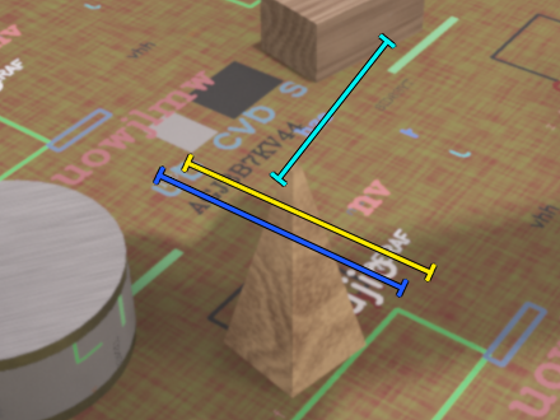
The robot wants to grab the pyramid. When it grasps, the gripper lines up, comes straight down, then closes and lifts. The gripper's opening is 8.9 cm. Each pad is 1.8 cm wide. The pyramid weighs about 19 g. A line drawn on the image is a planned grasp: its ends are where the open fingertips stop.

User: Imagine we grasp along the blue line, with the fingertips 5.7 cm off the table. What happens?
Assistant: It's held firmly, and lifts cleanly.
